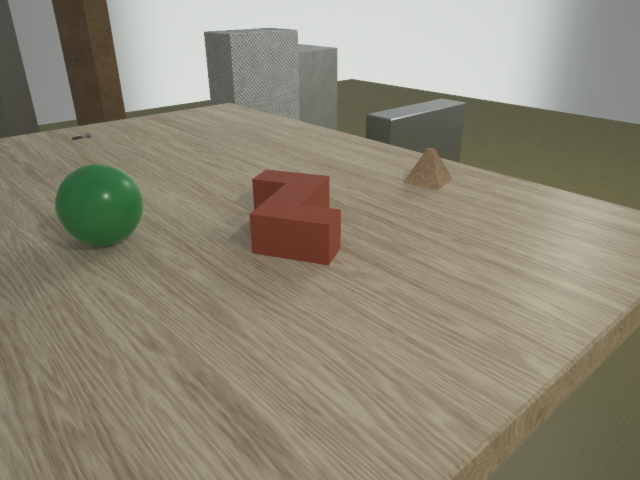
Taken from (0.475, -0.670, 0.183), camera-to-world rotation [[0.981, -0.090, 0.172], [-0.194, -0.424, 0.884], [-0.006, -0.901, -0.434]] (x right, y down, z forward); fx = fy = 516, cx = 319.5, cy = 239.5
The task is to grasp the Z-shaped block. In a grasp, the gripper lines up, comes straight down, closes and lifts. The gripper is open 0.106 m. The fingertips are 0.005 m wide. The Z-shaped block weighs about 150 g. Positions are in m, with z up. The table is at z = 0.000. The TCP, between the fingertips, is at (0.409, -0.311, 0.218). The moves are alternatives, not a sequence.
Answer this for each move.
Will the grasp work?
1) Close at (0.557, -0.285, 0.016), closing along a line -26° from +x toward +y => Yes
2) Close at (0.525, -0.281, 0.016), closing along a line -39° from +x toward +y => Yes
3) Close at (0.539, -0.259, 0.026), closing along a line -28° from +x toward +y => Yes
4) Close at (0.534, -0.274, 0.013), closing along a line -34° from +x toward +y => Yes
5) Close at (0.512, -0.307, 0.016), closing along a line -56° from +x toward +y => No
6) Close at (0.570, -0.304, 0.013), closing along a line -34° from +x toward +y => No
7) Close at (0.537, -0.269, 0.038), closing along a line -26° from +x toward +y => No
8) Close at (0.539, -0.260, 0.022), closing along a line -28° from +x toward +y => Yes
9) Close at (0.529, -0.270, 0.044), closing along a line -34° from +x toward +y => No
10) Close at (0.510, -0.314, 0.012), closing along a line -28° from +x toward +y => Yes
